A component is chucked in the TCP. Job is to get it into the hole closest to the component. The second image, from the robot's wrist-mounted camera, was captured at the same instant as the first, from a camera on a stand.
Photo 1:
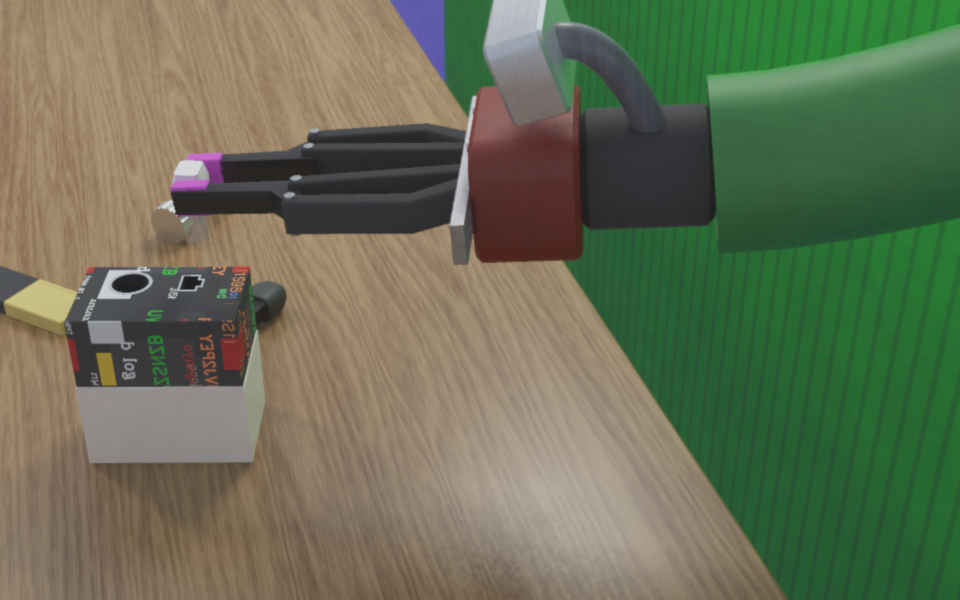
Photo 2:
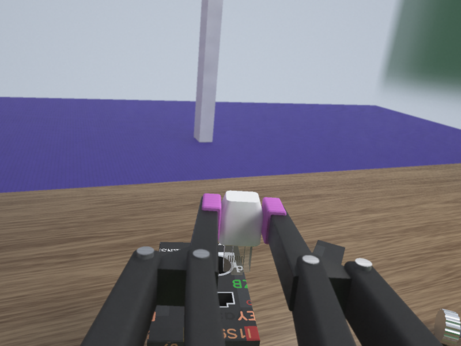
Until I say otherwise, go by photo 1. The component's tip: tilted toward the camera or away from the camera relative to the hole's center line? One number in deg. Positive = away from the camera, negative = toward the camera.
1
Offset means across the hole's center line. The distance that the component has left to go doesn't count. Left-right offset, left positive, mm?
-6.4 mm
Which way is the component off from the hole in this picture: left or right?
right
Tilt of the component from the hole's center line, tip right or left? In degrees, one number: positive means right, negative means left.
0
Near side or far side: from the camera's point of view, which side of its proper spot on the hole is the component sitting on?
Far side
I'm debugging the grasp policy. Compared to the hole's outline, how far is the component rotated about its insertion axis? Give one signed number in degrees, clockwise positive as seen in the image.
4°
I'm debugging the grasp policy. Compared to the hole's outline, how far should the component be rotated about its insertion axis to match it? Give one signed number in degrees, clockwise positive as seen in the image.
-4°
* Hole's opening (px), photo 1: (189, 283)
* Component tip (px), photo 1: (197, 236)
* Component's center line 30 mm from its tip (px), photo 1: (189, 177)
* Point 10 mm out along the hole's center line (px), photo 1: (186, 264)
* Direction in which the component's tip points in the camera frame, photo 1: [0.00, 0.83, 0.56]
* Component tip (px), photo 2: (236, 267)
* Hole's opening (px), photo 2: (220, 298)
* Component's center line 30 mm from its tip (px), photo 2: (241, 206)
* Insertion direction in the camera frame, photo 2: [-0.09, 0.93, 0.35]
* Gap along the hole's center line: 21.1 mm
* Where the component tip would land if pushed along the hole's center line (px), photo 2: (231, 305)
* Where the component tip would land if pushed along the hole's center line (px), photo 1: (203, 277)
